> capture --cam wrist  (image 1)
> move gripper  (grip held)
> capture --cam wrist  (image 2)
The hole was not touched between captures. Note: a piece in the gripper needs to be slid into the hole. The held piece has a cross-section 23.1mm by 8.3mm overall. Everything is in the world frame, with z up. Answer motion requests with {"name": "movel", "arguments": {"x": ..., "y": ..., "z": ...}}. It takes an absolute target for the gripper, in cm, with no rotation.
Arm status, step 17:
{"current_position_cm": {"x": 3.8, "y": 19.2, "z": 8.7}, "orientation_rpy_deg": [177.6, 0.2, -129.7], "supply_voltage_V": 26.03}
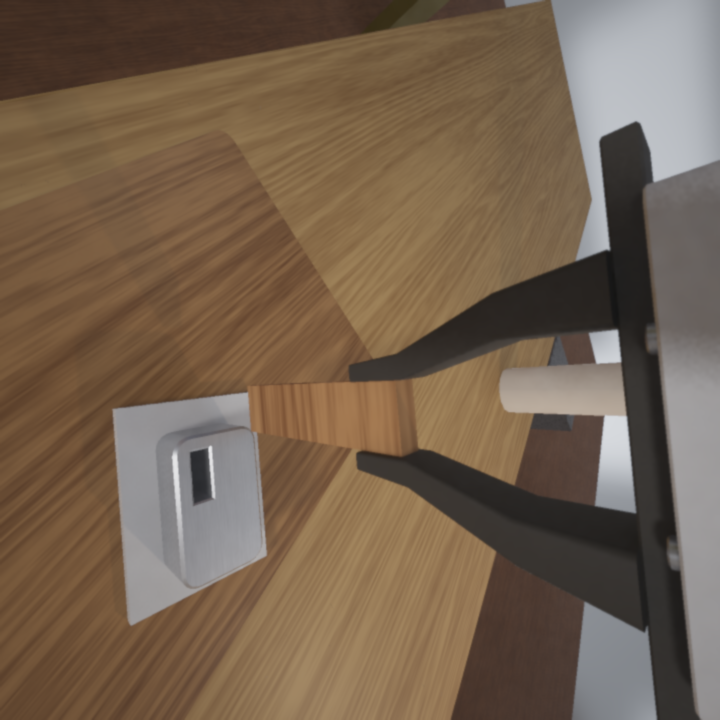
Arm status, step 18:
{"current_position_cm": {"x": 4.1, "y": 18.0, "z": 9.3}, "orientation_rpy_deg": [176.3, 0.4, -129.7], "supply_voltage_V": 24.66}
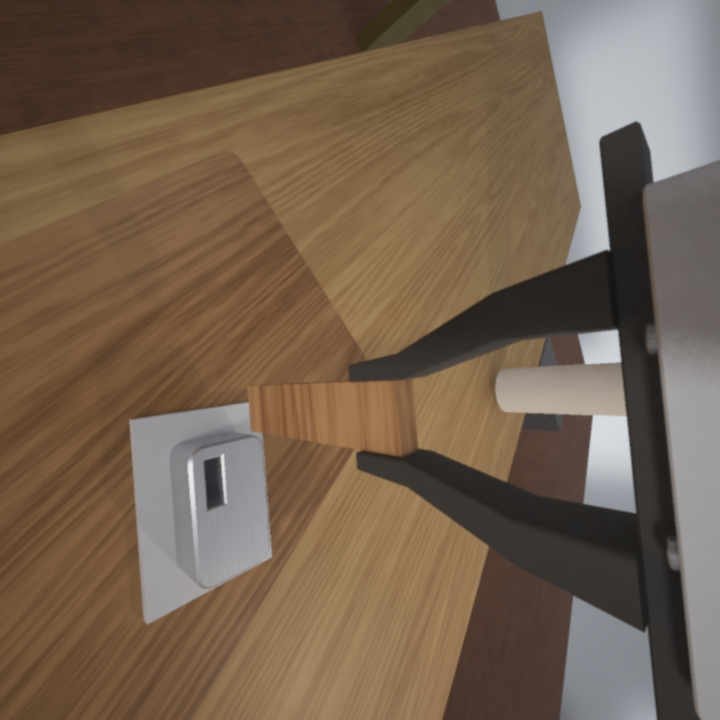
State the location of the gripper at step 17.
{"x": 3.8, "y": 19.2, "z": 8.7}

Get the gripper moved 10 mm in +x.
{"name": "movel", "arguments": {"x": 5.1, "y": 18.0, "z": 9.3}}
